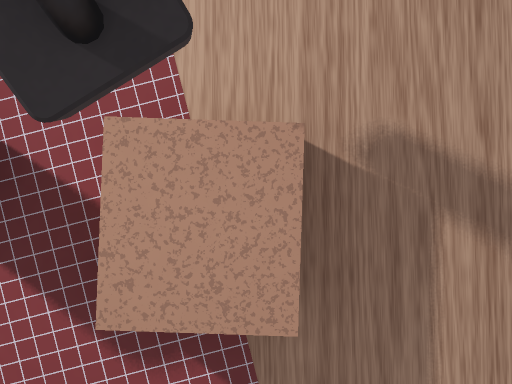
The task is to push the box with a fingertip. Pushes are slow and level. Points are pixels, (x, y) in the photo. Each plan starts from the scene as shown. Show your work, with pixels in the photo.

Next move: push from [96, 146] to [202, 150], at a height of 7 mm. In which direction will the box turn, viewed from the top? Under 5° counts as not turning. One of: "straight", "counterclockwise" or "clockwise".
Center of mass: [205, 223]
Looking along the push, its line passes 54 mm left of the center of mass.
Pushing on the left turns it clockwise.
Answer: clockwise

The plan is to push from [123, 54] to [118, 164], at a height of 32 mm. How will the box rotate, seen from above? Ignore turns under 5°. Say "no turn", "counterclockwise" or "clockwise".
Center of mass: [205, 223]
Looking along the push, its line passes 62 mm right of the center of mass.
Pushing on the right turns it counterclockwise.
Answer: counterclockwise

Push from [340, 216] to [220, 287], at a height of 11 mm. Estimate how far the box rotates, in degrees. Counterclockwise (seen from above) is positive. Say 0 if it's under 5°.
Center of mass: [205, 223]
Looking along the push, its line passes 47 mm left of the center of mass.
Pushing on the left turns it clockwise.
Answer: -38

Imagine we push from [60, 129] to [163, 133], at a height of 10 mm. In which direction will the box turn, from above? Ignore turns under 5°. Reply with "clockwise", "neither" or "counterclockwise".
Center of mass: [205, 223]
Looking along the push, its line passes 66 mm left of the center of mass.
Pushing on the left turns it clockwise.
Answer: clockwise

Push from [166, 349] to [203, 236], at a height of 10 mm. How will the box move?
Center of mass: [205, 223]
The line of the push goes through the center of mass.
That leaves almost no lever to turn it.
Answer: It slides along with almost no turn.
